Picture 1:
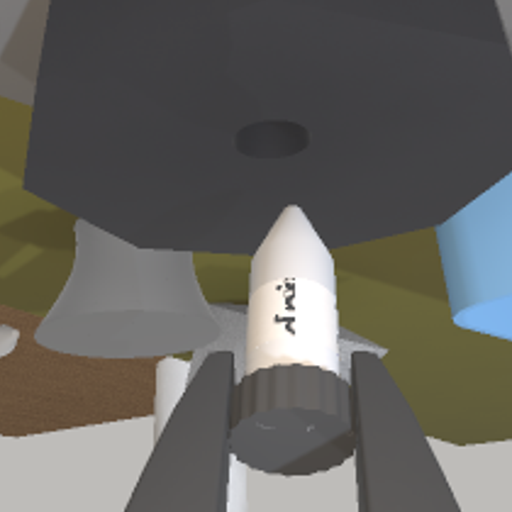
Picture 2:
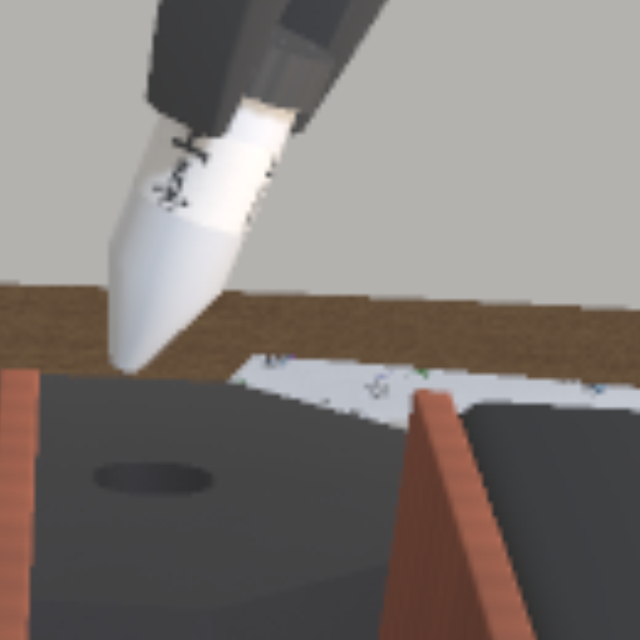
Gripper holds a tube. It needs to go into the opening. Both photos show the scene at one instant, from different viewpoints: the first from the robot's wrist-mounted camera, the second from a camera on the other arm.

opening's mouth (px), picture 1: [272, 140]
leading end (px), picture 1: [292, 212]
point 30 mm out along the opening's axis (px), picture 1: [280, 280]
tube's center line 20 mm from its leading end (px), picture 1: [292, 293]
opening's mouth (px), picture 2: [153, 478]
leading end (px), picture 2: [123, 365]
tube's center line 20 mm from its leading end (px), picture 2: [182, 226]
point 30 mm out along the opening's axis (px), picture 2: [158, 251]
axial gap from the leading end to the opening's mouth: 15.3 mm
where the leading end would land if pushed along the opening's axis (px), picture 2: [120, 480]
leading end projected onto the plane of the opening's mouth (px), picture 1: [287, 146]
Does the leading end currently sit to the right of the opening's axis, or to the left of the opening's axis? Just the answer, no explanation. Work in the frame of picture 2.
left
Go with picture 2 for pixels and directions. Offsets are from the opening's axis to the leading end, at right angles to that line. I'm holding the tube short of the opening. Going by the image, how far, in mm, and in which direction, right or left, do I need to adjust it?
4.2 mm, right
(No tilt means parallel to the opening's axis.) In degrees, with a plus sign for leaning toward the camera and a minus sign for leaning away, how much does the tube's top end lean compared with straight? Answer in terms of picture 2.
+7.0°
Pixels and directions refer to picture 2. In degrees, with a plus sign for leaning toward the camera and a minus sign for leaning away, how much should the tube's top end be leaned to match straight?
-7.0°
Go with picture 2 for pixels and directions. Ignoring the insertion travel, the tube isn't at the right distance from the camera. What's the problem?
It's too close to the camera.
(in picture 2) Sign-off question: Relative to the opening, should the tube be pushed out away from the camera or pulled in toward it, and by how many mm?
Out away from the camera, 1.5 mm
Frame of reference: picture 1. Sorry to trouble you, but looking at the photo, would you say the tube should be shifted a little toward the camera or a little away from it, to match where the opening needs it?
toward
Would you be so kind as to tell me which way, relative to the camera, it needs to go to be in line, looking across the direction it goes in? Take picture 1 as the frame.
Toward the camera
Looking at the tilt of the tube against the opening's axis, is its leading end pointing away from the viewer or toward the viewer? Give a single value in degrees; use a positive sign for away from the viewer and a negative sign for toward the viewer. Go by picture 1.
21.5
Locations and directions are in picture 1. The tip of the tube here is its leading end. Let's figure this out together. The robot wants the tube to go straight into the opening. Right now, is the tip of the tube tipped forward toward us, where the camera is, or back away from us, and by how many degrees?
Back away from us, 21.5 degrees.
